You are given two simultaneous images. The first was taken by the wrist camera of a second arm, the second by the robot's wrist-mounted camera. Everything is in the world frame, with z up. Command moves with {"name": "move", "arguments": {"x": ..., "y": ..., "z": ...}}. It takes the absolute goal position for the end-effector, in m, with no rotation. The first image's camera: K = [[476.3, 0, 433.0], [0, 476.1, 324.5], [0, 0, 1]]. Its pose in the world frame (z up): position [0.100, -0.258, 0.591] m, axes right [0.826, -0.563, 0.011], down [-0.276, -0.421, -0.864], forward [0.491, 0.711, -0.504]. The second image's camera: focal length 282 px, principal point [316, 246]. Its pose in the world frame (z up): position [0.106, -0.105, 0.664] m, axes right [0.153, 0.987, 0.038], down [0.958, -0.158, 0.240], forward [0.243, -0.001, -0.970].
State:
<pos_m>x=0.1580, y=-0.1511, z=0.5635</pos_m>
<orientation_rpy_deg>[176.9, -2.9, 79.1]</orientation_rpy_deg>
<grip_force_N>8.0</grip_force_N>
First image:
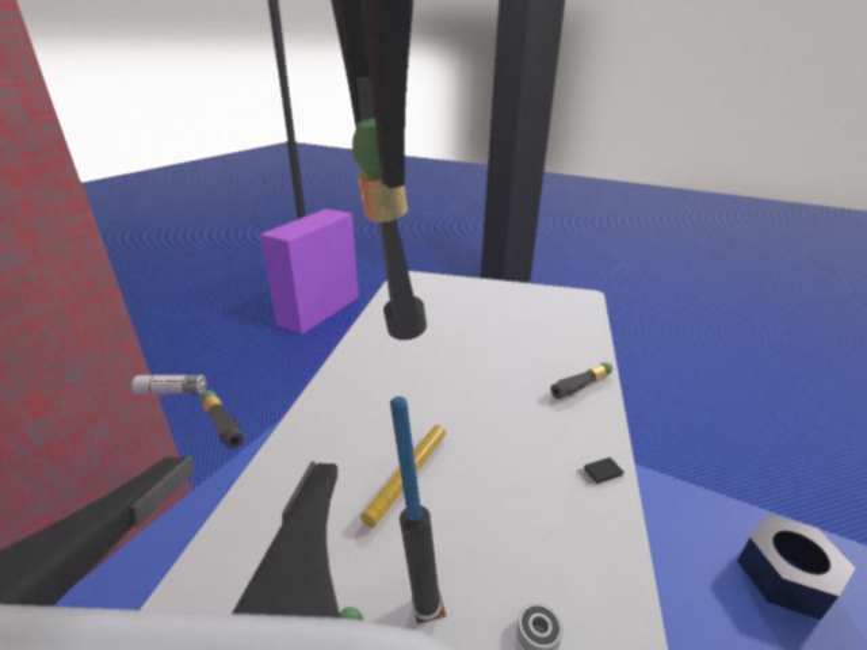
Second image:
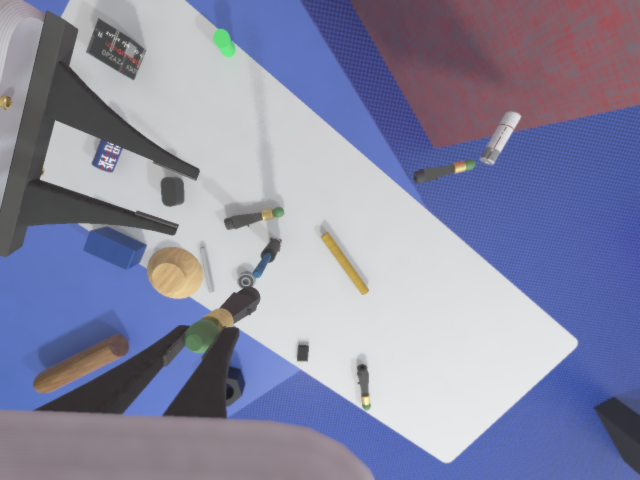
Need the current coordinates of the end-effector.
x=0.1580, y=-0.1511, z=0.5635
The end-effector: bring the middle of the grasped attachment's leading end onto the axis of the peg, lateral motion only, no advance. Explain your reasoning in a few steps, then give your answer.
Now at x=0.1580, y=-0.1511, z=0.5635
Move by x=-0.0062, y=0.0011, z=-0.0005
x: 0.1580 - 0.0062 = 0.1518
y: -0.1511 + 0.0011 = -0.1500
z: 0.5635 - 0.0005 = 0.5630
Answer: {"name": "move", "arguments": {"x": 0.1518, "y": -0.1500, "z": 0.5630}}
